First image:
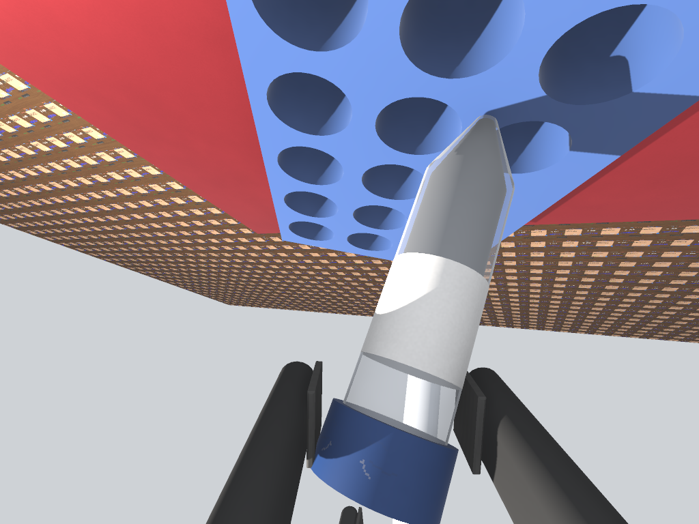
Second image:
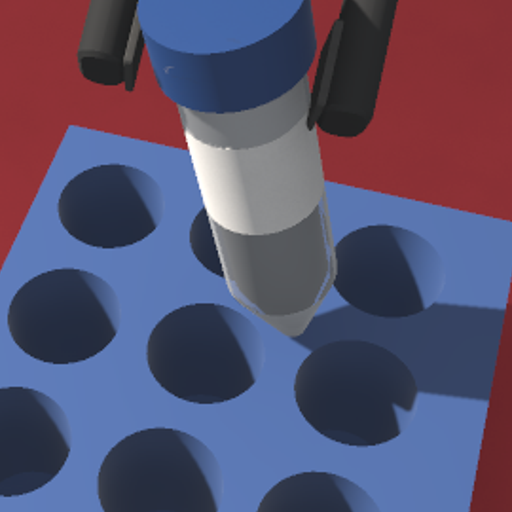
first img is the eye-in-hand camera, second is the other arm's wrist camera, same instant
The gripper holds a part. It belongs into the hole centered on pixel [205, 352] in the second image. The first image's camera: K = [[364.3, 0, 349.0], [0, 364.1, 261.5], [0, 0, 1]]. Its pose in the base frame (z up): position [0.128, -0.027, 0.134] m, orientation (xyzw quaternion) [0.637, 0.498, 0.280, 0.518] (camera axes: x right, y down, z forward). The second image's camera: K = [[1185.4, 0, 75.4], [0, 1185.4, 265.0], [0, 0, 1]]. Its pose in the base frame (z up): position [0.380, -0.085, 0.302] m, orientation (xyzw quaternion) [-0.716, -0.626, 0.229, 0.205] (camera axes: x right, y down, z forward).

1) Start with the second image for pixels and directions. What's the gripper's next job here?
Swing the part's back end 11.3° right, pivoting on its tip. Move the part 21 mm left and 8 mm towards the camera. Then guide it straight in.

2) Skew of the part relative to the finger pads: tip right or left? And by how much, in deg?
18.8° right
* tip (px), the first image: (486, 122)
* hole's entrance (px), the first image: (417, 129)
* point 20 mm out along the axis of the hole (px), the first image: (411, 180)
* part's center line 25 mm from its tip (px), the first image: (465, 189)
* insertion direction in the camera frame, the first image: [0.16, -0.94, 0.31]
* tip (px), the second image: (292, 326)
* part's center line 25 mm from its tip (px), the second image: (279, 265)
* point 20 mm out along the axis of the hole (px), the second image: (206, 307)
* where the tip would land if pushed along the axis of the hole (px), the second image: (292, 331)
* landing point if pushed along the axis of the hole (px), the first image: (486, 115)
